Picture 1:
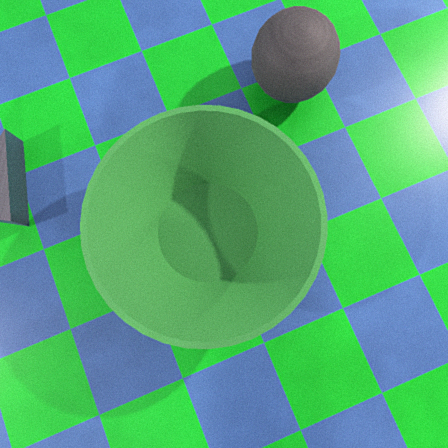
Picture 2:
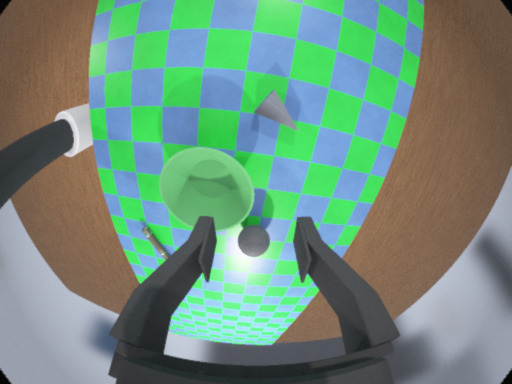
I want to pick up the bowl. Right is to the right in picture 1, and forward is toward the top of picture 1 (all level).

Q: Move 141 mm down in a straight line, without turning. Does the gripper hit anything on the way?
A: Yes.
